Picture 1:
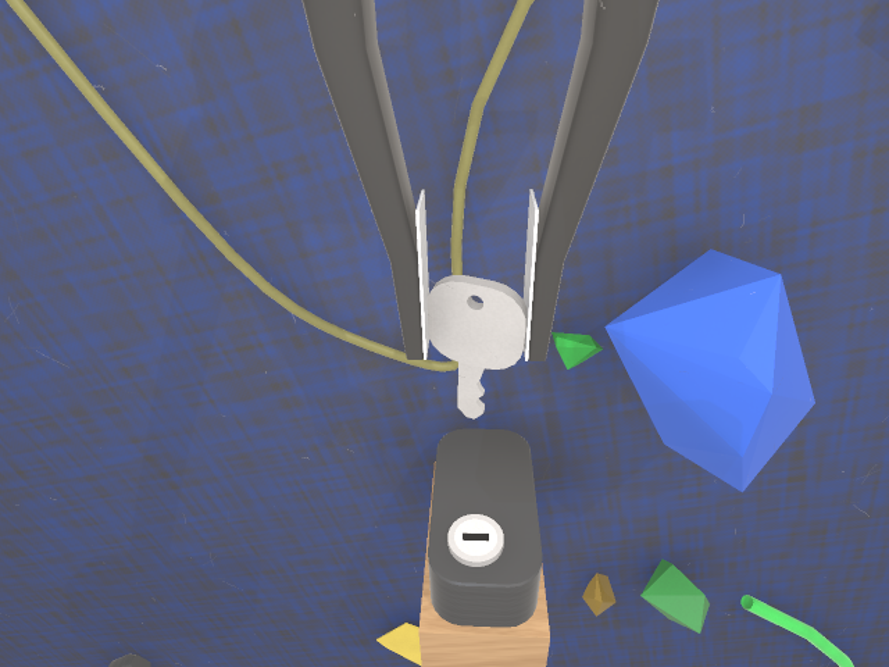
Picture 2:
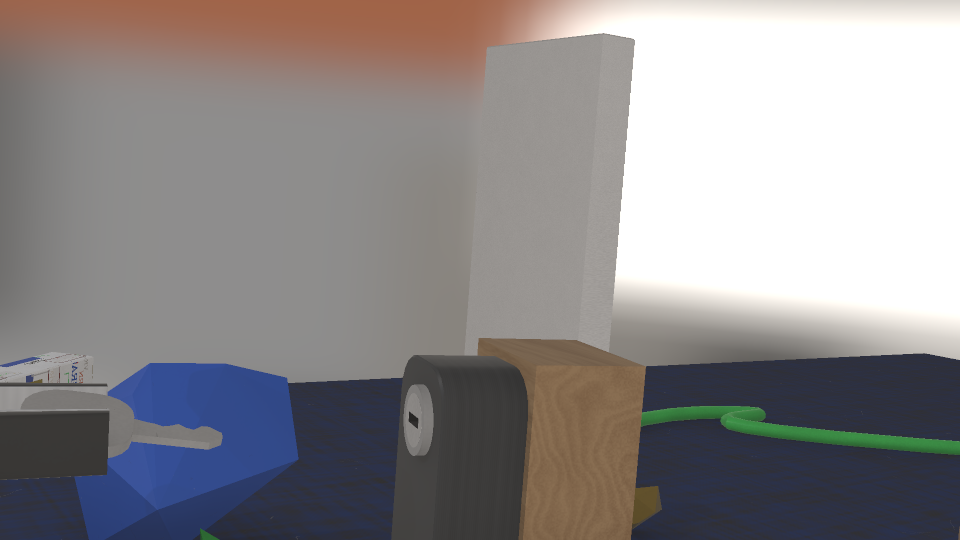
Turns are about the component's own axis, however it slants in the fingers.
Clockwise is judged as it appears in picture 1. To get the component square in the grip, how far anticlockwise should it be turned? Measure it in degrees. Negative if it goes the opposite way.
16.8

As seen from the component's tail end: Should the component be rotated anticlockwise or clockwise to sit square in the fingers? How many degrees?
16.8° anticlockwise

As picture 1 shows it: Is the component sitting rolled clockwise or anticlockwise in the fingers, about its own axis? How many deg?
16.8° clockwise

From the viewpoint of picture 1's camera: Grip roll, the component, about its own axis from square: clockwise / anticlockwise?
Clockwise
